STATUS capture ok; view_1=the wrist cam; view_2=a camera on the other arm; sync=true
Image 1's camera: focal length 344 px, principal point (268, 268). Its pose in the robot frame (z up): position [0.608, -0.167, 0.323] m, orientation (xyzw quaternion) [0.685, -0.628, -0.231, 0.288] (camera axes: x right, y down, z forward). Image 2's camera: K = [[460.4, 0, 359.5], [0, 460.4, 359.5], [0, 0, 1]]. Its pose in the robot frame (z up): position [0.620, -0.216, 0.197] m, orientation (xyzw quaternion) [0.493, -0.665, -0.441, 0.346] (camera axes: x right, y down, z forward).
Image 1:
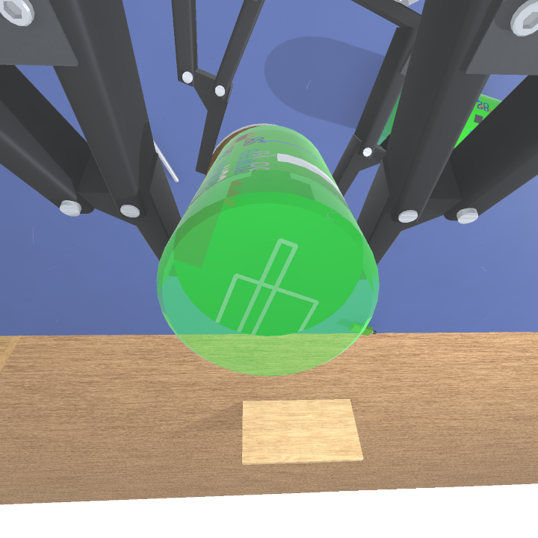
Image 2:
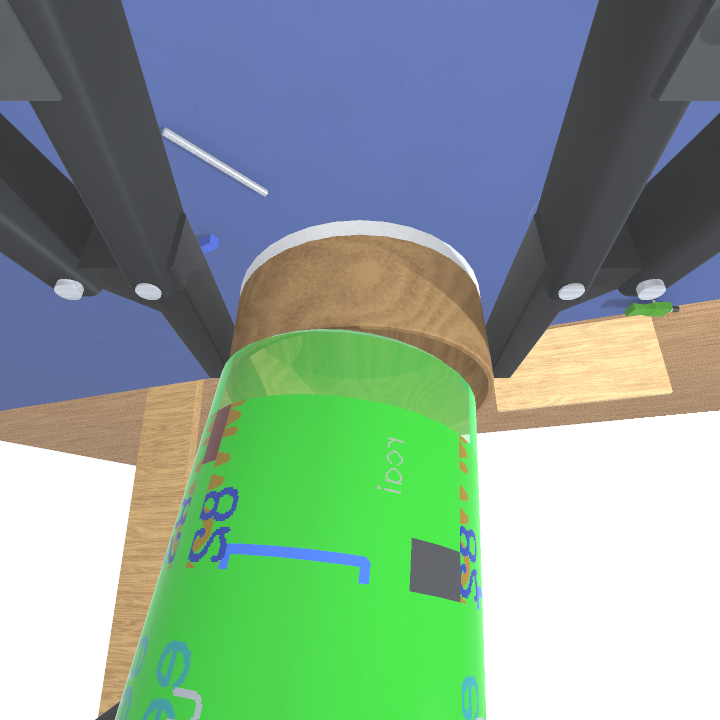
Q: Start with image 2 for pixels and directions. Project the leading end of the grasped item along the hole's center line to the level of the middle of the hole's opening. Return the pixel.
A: (348, 379)

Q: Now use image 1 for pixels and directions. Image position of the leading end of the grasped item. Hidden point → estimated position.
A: (269, 186)

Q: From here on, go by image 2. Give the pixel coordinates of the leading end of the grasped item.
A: (348, 397)

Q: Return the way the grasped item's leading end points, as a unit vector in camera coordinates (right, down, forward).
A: [0.10, -0.84, 0.53]

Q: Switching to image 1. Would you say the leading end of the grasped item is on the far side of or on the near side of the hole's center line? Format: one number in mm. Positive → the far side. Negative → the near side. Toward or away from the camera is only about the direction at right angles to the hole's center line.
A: -11.0

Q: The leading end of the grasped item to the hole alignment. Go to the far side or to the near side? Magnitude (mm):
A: far side, 11.0 mm

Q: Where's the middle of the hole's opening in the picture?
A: (266, 203)

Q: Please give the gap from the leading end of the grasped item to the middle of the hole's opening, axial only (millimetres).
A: 4.8 mm

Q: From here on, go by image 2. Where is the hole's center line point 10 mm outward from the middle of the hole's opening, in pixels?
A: (360, 435)

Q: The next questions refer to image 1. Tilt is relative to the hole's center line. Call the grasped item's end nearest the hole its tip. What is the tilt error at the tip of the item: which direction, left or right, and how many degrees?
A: Right, 4°

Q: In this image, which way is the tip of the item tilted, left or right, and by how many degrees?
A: Right, 4 degrees

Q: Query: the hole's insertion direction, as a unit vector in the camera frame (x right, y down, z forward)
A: [-0.08, -0.57, 0.82]

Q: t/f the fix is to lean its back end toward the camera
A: false

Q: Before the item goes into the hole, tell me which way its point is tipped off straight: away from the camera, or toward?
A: Away

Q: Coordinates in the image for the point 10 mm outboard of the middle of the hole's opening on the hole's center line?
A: (267, 210)

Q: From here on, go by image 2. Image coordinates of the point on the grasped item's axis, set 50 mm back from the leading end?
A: (316, 639)

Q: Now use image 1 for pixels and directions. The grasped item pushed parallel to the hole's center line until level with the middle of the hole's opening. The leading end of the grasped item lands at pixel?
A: (268, 182)

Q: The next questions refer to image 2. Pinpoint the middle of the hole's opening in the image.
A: (360, 399)

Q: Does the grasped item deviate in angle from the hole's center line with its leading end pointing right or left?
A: right
